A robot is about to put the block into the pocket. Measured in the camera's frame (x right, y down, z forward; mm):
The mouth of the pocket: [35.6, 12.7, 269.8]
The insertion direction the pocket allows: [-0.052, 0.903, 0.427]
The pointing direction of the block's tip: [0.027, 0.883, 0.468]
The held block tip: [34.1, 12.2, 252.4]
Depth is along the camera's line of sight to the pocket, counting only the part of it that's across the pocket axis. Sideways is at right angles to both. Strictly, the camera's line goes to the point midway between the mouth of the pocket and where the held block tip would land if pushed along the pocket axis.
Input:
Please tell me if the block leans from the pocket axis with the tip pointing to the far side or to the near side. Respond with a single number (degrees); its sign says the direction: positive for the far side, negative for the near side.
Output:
3
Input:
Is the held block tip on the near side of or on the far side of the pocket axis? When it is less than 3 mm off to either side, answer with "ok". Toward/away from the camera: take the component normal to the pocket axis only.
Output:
Near side
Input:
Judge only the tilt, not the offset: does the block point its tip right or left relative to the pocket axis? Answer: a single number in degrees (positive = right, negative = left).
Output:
4
